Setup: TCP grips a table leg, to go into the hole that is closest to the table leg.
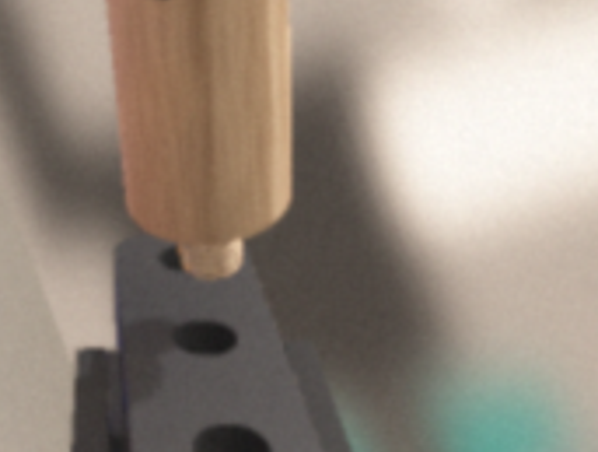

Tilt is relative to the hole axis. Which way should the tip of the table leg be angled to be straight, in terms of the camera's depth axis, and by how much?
Toward the camera, 13°
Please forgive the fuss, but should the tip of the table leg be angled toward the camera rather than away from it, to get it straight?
Yes
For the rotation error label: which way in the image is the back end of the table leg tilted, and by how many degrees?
Left, 5°
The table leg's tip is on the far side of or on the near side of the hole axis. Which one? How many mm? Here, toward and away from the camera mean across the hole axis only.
6.6 mm to the far side
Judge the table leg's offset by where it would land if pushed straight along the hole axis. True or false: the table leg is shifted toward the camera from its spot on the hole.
False
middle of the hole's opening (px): x=204, y=337
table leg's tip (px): x=211, y=260
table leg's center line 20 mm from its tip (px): x=205, y=159
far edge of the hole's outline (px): x=205, y=319
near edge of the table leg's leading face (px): x=211, y=280
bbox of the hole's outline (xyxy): [171, 319, 238, 356]
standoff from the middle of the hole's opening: 10.6 mm
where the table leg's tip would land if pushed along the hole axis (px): x=208, y=316
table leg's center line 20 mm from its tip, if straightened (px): x=217, y=144
